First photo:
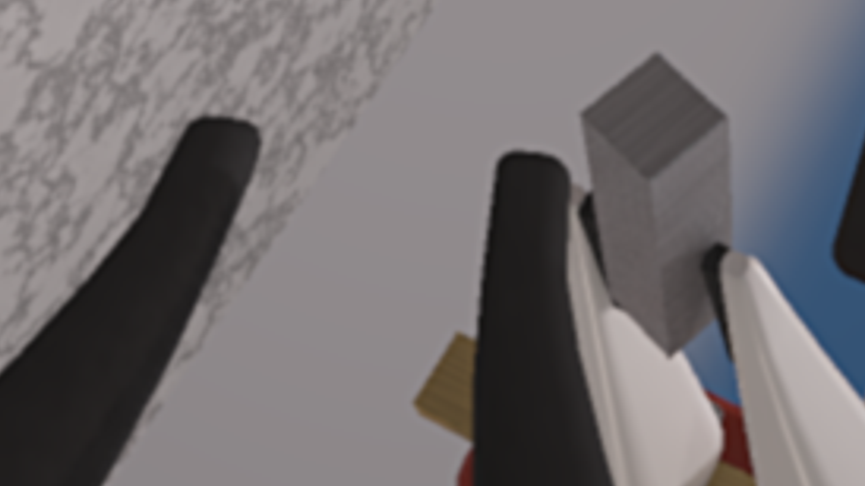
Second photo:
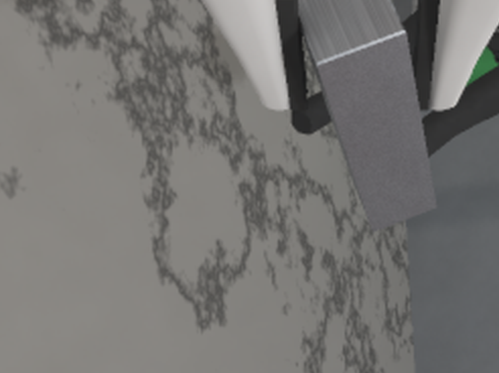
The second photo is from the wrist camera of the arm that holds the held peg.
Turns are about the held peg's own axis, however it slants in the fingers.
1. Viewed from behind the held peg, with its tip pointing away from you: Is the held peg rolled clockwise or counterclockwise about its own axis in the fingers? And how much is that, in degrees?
Counterclockwise, 19 degrees
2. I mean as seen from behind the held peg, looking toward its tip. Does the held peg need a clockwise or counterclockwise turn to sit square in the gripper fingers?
Clockwise
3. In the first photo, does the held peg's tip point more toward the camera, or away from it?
Toward
